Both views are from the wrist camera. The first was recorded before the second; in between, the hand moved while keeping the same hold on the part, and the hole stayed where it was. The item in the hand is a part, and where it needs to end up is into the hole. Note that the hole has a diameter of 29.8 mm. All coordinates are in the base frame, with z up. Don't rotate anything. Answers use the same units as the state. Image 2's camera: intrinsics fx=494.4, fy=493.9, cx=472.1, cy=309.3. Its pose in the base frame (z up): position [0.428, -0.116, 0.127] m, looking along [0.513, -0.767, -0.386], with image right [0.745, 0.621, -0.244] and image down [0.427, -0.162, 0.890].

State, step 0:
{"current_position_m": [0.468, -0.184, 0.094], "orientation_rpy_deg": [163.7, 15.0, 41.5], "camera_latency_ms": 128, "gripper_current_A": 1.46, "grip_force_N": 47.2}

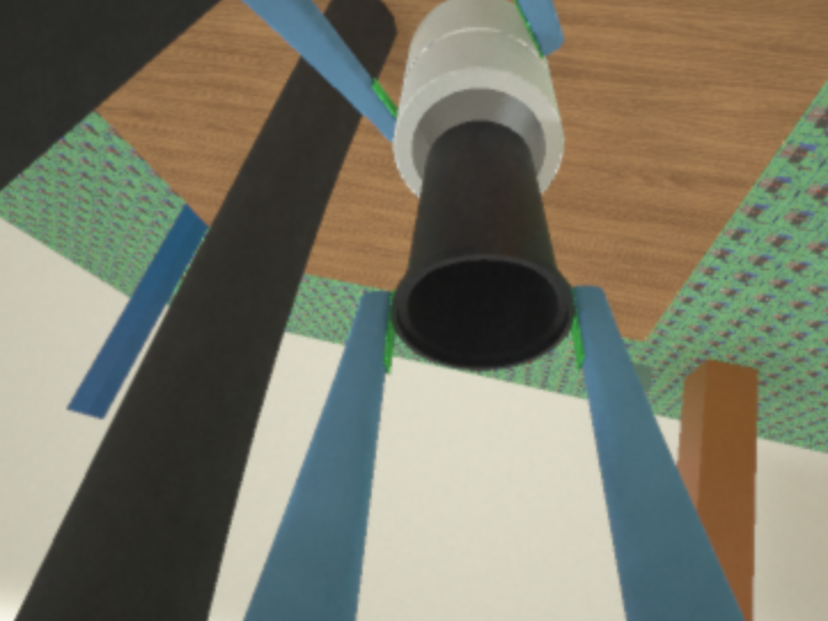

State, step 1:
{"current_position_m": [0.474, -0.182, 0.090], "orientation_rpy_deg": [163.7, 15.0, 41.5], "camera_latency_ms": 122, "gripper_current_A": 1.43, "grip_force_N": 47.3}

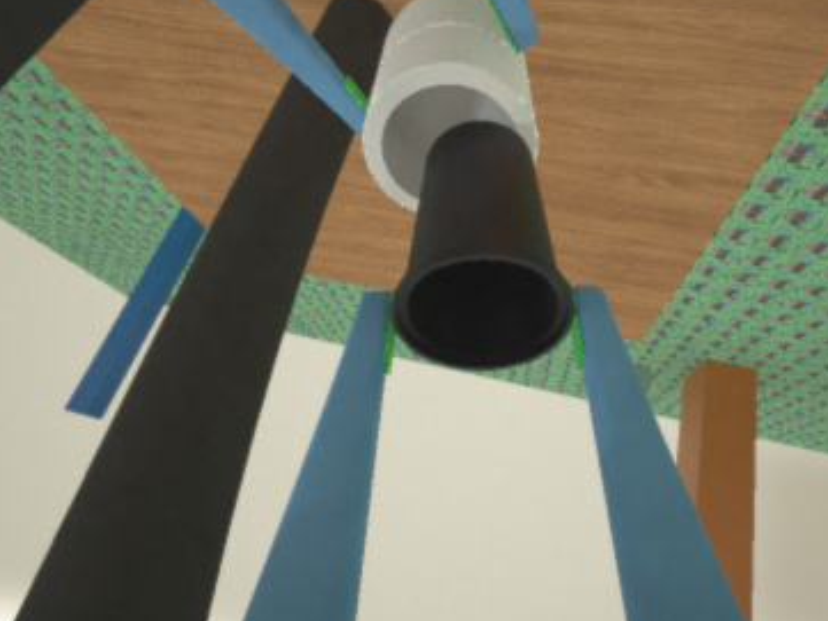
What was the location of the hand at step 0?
[0.468, -0.184, 0.094]
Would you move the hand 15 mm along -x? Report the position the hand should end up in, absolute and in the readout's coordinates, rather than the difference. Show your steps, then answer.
Now at [0.474, -0.182, 0.090]
Move by [-0.015, 0.000, 0.000]
x: 0.474 - 0.015 = 0.459
y: -0.182 + 0.000 = -0.182
z: 0.090 + 0.000 = 0.090
=> [0.459, -0.182, 0.090]
